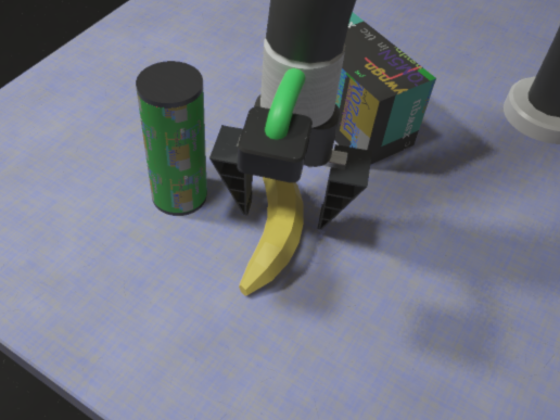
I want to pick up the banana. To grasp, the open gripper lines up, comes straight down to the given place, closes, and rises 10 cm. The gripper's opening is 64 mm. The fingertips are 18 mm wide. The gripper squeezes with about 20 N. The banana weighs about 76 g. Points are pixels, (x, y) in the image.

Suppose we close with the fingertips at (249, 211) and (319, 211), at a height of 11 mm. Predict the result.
It's held firmly, and lifts cleanly.
